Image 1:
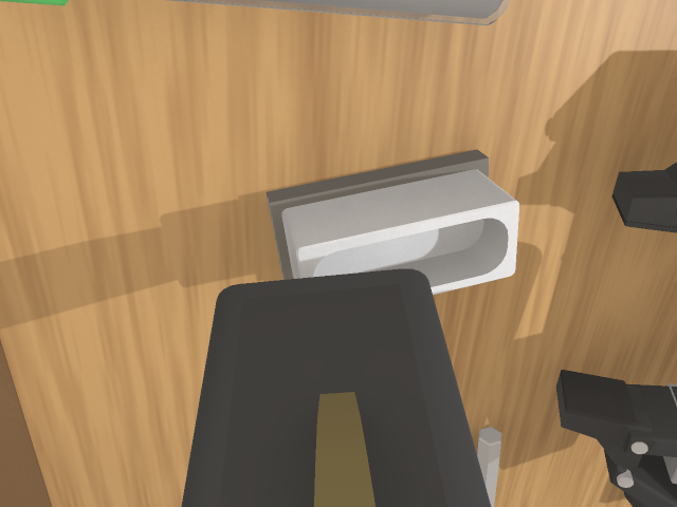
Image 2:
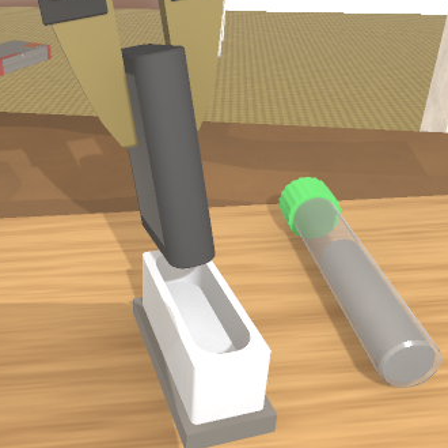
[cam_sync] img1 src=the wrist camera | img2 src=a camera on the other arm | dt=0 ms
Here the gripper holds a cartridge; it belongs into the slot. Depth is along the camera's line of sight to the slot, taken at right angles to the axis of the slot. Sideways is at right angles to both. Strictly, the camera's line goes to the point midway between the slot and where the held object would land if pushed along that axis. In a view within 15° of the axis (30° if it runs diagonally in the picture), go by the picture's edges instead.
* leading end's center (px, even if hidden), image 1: [323, 299]
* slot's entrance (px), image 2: [198, 295]
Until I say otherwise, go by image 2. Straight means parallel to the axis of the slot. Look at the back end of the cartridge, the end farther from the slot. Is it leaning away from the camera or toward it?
Away
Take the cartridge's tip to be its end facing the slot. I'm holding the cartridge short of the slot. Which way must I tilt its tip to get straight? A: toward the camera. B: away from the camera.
B
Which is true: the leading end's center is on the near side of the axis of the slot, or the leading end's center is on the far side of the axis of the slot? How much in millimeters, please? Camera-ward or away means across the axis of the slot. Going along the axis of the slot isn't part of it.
20.5 mm to the far side
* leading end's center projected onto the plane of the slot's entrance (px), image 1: [318, 285]
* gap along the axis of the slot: 5.4 mm
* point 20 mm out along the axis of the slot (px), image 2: [202, 234]
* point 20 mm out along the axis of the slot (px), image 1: [450, 315]
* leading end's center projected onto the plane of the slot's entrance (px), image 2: [175, 253]
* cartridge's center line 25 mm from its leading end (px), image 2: [162, 161]
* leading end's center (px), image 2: [175, 238]
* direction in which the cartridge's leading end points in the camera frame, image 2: [0.18, 0.94, 0.30]
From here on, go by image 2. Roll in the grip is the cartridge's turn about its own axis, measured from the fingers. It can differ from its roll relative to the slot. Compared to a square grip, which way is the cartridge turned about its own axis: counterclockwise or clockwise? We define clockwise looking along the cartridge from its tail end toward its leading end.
counterclockwise
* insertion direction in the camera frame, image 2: [0.01, 0.89, 0.46]
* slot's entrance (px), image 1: [413, 263]
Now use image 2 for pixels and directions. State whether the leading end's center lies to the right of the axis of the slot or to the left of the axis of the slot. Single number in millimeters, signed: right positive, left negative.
-7.5
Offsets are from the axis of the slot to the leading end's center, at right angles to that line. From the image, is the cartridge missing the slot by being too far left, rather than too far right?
Yes
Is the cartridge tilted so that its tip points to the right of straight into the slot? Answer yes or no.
yes
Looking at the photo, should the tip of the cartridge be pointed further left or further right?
It should be pointed further left.
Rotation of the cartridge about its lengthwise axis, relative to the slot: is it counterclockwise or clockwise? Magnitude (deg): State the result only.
1° clockwise
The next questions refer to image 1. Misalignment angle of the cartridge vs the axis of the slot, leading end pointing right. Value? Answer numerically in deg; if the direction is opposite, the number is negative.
13
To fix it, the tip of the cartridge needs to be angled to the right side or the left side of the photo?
It needs to be angled to the left side.
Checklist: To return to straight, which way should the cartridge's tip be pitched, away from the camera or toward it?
The tip should be pitched 3° away from the camera.
